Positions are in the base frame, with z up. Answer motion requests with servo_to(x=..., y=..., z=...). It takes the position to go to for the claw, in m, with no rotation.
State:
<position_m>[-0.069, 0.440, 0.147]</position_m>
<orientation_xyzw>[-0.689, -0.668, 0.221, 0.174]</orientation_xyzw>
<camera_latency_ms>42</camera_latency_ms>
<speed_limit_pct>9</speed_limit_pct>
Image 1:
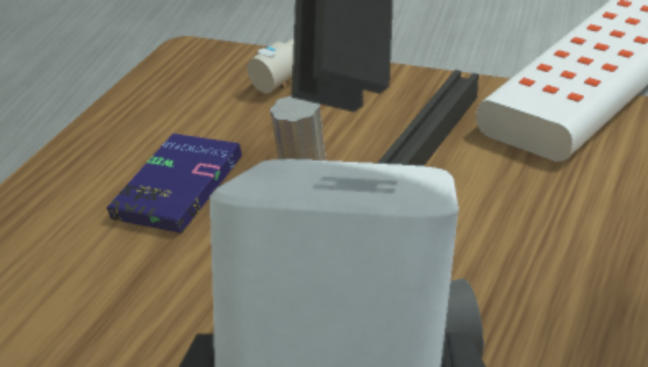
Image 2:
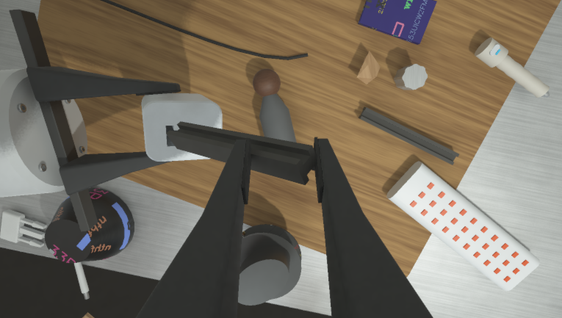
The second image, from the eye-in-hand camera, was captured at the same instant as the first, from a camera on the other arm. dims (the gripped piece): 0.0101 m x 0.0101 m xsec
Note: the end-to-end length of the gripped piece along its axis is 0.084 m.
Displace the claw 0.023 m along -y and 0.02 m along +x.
servo_to(x=-0.049, y=0.417, z=0.147)

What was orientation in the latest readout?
[-0.689, -0.668, 0.221, 0.174]
